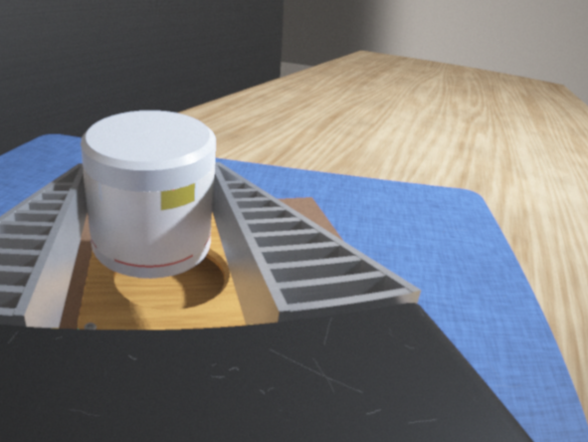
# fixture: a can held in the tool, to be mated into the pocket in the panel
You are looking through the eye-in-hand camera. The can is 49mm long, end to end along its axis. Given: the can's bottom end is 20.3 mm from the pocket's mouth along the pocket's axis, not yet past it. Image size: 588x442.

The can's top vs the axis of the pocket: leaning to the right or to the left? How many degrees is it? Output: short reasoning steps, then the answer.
Lower end at (150, 242)
30 mm back along its center line: (149, 179)
If it were straight, that would be at (149, 175)
The difference has a component of 0.4 px to the left
At about 2.65 px/mm, that's 0.4 / 2.65 = 0.2 mm
Its top leans asin(0.2 / 30) = 0° that way
Answer: 0 degrees

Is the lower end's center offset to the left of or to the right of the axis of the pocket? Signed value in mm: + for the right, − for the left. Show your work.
Lower end at (150, 242), pocket at (169, 271)
Gap along the axis ≈ 20.3 mm
Pushed straight in, it lands at (151, 281)
Its miss has a component of 17.9 px to the left
Scale that way ≈ 2.29 px/mm
Offset = 17.9 / 2.29 = 7.8 mm
Answer: -7.8

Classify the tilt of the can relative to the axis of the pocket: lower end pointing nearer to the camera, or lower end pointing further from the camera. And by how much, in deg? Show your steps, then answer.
Lower end at (150, 242)
30 mm back along its center line: (149, 179)
If it were straight, that would be at (149, 175)
The difference has a component of 3.1 px nearer to the camera
At about 1.08 px/mm, that's 3.1 / 1.08 = 2.9 mm
Its top leans asin(2.9 / 30) = 6° that way, so its lower end points further from the camera
Answer: Further, 6 degrees

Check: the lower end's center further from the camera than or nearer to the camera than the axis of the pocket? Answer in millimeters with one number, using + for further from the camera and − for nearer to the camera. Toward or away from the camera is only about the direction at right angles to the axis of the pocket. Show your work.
Lower end at (150, 242), pocket at (169, 271)
Gap along the axis ≈ 20.3 mm
Pushed straight in, it lands at (151, 281)
Its miss has a component of 10.4 px nearer to the camera
Scale that way ≈ 1.34 px/mm
Offset = 10.4 / 1.34 = 7.8 mm
Answer: -7.8

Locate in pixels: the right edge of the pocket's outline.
(224, 269)

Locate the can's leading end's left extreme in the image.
(97, 242)

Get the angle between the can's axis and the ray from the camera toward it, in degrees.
52 degrees
